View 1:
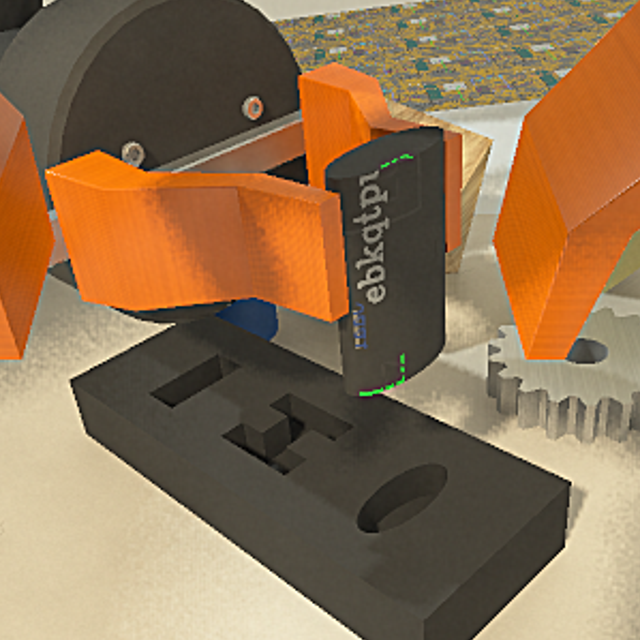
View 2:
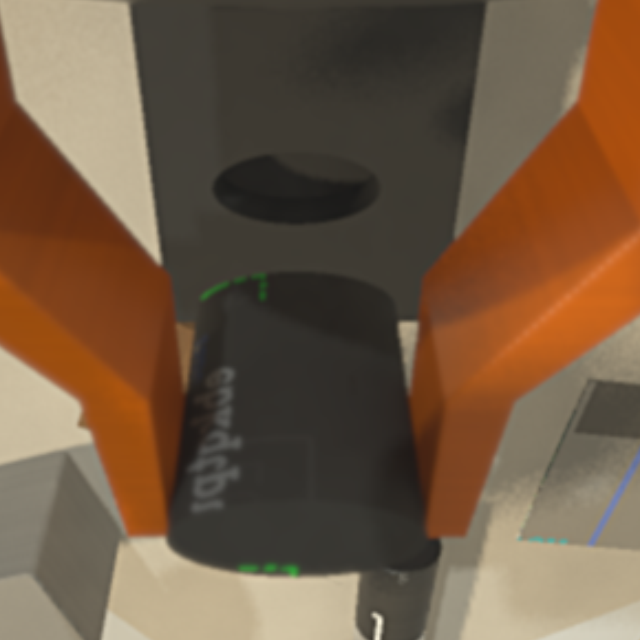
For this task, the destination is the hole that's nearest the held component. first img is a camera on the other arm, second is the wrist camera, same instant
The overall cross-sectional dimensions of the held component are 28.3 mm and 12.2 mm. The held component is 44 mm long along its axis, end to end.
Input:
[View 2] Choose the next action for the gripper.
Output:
It's lined up and straight, so slide it straight in.
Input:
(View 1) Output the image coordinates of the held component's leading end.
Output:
[396, 362]
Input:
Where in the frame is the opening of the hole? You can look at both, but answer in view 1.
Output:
[403, 496]
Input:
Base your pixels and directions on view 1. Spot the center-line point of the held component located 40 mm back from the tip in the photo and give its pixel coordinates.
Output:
[387, 174]
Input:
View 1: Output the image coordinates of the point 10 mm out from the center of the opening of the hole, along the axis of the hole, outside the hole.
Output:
[401, 463]
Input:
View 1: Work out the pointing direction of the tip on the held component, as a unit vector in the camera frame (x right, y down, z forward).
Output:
[0.13, 0.82, 0.56]
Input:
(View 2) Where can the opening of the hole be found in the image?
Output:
[296, 189]
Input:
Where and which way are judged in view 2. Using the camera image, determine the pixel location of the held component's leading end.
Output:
[297, 310]
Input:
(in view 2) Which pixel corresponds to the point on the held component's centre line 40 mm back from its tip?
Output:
[297, 512]
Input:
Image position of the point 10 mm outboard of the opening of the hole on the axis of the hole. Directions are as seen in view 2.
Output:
[296, 218]
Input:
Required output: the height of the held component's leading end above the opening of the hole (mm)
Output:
37.1 mm
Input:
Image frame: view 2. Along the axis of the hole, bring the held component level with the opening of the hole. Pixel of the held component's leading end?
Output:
[296, 189]
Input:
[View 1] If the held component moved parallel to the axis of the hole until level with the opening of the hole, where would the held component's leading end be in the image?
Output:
[403, 496]
